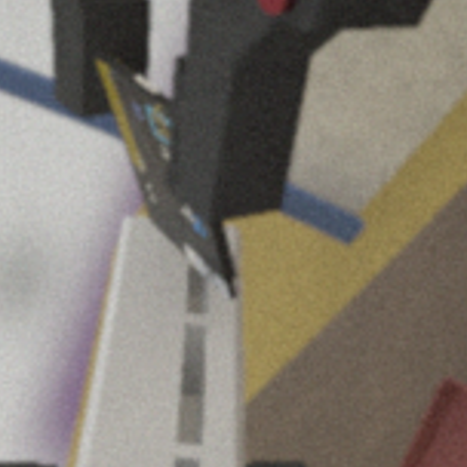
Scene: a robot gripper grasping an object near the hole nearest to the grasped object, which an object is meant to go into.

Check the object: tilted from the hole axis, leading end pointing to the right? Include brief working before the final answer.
Leading end at (194, 256)
30 mm back along its center line: (144, 95)
If it were straight, that would be at (210, 71)
The difference has a component of 62.7 px to the left
At about 7.44 px/mm, that's 62.7 / 7.44 = 8.4 mm
Its tail end leans asin(8.4 / 30) = 16° that way, so its leading end points to the right
Answer: yes

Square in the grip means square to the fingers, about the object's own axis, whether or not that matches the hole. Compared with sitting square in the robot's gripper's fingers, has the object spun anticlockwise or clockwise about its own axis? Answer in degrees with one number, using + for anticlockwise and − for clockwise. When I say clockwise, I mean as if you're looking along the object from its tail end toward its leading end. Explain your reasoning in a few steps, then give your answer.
Across its leading end, its midline runs from (188, 259) to (199, 253)
Square in the fingers, that would run from (188, 259) to (199, 253)
So it's rolled about 0°
Answer: 0

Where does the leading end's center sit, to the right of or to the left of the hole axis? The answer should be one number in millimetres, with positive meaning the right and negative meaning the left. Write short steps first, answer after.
Leading end at (194, 256), hole at (198, 268)
Gap along the axis ≈ 0.8 mm
Pushed straight in, it lands at (193, 261)
Its miss has a component of 6.0 px to the left
Scale that way ≈ 6.54 px/mm
Offset = 6.0 / 6.54 = 0.9 mm
Answer: -0.9

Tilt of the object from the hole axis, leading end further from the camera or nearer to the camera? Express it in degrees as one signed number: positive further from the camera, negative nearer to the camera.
14

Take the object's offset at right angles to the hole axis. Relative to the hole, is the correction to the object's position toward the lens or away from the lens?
Toward the lens

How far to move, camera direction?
2.1 mm toward the camera.

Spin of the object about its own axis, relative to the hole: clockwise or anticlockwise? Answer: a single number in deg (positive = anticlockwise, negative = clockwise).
32

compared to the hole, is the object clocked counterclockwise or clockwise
counterclockwise

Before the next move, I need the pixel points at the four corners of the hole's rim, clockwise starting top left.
(190, 228), (210, 230), (208, 315), (185, 313)

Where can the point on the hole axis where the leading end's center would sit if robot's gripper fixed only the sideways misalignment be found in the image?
(199, 264)
